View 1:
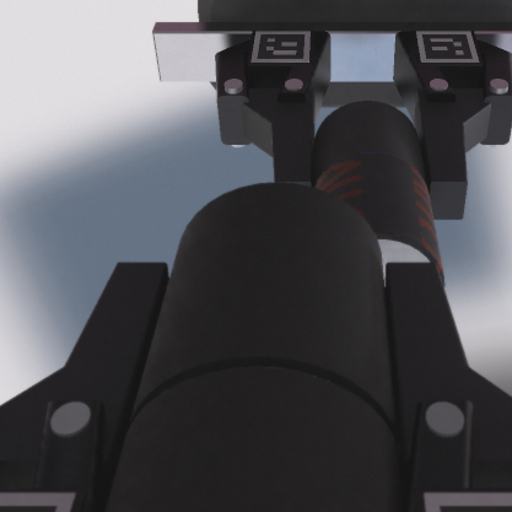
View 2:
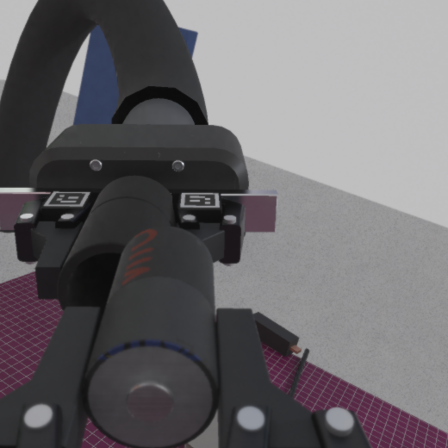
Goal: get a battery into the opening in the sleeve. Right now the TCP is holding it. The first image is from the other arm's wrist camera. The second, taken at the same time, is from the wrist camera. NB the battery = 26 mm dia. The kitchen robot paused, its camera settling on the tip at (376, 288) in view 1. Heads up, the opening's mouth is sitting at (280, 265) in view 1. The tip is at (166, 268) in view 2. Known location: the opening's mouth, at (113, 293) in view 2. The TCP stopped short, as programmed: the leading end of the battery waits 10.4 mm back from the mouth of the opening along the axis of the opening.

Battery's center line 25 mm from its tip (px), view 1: (370, 207)
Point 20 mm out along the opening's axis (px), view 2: (101, 333)
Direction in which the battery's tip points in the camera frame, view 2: [0.01, -0.32, 0.95]
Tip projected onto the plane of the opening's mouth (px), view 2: (168, 250)
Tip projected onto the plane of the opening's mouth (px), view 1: (379, 329)
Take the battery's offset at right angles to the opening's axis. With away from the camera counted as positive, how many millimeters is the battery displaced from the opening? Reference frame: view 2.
-18.0 mm
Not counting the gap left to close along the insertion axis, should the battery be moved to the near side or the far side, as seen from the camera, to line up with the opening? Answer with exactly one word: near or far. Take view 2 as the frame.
far
